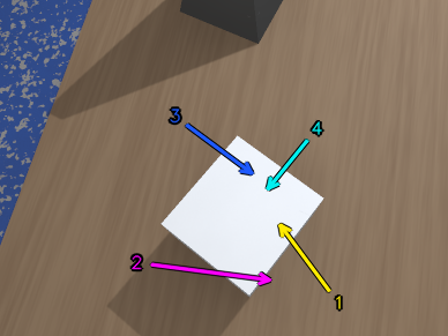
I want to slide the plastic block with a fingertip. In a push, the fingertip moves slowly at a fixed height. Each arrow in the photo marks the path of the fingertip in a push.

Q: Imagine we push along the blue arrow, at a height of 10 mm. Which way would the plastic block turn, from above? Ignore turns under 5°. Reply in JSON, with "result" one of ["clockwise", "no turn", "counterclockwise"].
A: {"result": "clockwise"}
